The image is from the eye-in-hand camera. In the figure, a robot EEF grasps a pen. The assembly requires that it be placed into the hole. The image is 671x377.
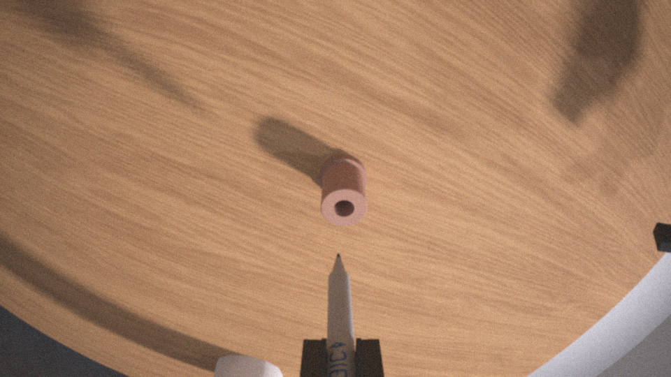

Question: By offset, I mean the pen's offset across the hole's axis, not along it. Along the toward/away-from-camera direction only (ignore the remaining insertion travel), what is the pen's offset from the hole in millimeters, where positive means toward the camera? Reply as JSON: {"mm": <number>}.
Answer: {"mm": -8.1}
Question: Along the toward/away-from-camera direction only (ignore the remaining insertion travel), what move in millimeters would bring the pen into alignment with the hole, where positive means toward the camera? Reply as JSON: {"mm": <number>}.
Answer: {"mm": 8.1}
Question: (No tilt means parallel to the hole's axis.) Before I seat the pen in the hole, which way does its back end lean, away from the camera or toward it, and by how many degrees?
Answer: Toward the camera, by 11.8 degrees.
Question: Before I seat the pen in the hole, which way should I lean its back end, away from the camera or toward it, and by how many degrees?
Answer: Away from the camera, by 11.8 degrees.
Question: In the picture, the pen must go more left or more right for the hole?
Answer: More right
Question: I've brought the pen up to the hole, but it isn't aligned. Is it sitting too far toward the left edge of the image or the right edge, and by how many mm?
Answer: The left edge, 3.1 mm
